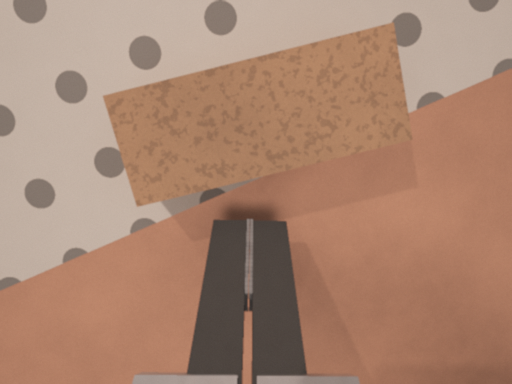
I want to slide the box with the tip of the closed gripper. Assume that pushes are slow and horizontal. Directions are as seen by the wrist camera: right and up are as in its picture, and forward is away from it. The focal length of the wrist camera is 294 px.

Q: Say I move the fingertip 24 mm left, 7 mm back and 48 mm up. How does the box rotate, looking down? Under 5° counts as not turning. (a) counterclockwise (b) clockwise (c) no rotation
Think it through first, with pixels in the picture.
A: The push goes from [249, 228] to [181, 92].
In the picture, it goes mostly up.
The center of mass is at [259, 121].
The push's line passes left of the center of mass.
Pushing up, left of the center of mass, turns it clockwise.
Answer: b

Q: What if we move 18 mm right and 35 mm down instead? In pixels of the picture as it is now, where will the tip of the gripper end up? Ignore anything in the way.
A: [297, 321]

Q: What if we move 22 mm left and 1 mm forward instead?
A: [191, 228]

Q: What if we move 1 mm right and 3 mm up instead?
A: [252, 219]

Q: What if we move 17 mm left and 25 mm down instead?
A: [204, 295]
